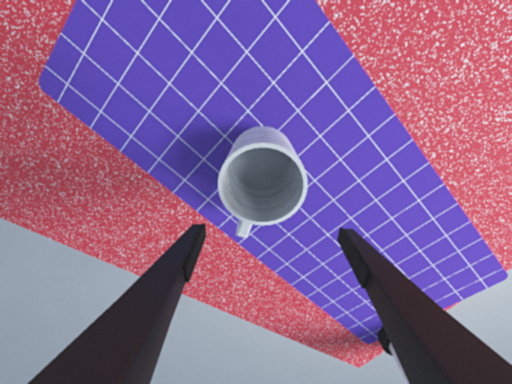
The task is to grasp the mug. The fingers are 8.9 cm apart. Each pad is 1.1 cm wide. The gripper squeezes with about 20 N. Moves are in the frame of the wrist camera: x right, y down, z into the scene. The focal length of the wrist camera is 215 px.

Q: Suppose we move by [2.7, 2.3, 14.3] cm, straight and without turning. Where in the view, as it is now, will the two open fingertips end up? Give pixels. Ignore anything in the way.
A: [251, 227] and [317, 229]

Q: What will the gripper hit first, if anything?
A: The mug

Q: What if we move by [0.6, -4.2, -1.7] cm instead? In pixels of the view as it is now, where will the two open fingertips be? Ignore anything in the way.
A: [209, 163] and [358, 167]

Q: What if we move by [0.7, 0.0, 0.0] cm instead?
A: [216, 229] and [348, 233]

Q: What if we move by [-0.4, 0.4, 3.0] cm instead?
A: [210, 227] and [319, 230]
